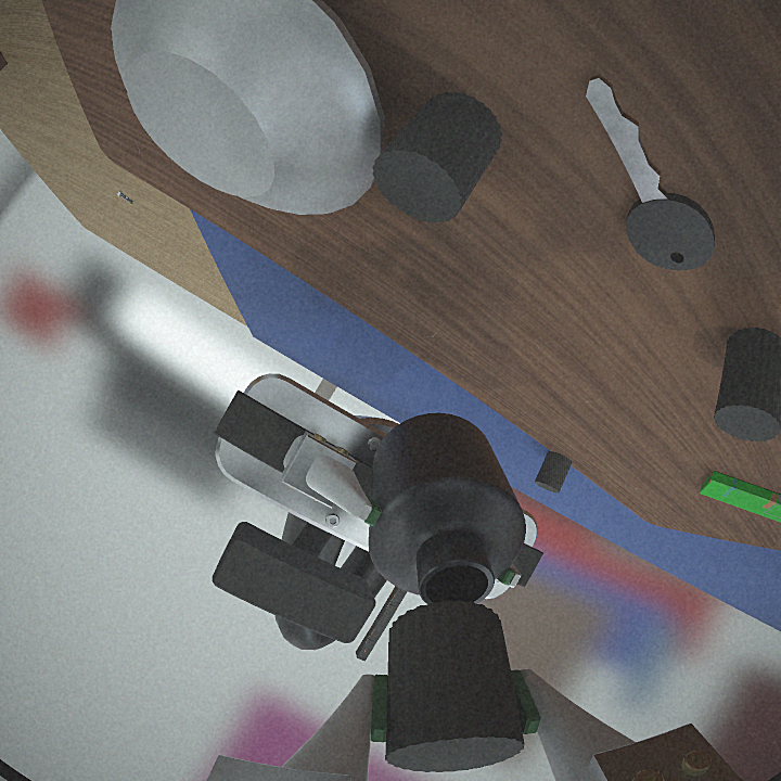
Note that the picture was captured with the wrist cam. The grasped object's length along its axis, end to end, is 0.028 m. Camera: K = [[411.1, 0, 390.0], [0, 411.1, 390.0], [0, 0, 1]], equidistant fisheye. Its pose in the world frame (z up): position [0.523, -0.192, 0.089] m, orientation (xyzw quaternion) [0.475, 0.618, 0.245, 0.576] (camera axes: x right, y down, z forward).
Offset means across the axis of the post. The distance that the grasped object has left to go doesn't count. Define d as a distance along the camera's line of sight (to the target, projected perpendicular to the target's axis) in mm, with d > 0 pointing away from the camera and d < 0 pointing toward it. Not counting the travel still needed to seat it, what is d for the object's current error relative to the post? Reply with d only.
3.5

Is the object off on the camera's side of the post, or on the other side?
the other side

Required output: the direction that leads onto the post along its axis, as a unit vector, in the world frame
[0.79, -0.38, -0.48]

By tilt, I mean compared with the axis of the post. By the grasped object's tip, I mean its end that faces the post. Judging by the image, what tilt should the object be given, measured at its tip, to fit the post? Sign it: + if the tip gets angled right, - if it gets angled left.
-2°

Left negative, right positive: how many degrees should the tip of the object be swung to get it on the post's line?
-2°

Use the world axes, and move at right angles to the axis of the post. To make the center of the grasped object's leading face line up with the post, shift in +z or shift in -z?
-z

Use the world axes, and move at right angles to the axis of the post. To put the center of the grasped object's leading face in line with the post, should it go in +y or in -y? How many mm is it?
1.5 mm +y

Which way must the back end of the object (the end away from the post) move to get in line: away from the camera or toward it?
Toward it

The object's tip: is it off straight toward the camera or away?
Toward, by 4°.

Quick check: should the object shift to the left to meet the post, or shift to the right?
It should shift to the right.
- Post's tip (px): [457, 587]
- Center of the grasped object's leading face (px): [445, 632]
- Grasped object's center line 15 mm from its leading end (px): [450, 696]
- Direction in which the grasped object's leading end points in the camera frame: [0.02, -0.40, 0.92]
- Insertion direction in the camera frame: [-0.01, -0.33, 0.94]
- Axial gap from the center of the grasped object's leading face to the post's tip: 9.2 mm
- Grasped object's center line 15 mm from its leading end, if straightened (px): [453, 694]
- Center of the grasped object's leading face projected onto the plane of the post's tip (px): [440, 600]
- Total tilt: 4°
